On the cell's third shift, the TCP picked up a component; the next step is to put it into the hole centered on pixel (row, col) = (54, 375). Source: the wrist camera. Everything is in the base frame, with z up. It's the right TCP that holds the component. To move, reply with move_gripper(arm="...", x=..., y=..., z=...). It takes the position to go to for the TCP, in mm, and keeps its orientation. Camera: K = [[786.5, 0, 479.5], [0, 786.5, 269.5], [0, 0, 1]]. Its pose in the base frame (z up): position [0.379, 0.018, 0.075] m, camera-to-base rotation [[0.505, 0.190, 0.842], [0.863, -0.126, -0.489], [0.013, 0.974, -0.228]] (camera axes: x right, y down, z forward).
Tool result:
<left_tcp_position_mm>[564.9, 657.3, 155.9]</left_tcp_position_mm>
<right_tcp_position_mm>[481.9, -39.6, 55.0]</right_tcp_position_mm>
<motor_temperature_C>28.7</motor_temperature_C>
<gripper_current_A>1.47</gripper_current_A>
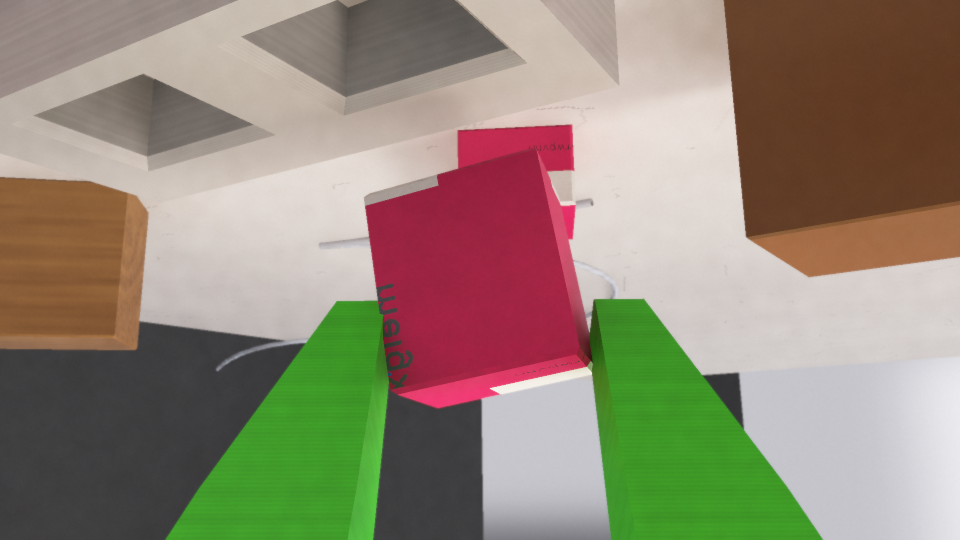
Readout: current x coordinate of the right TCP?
481.9 mm
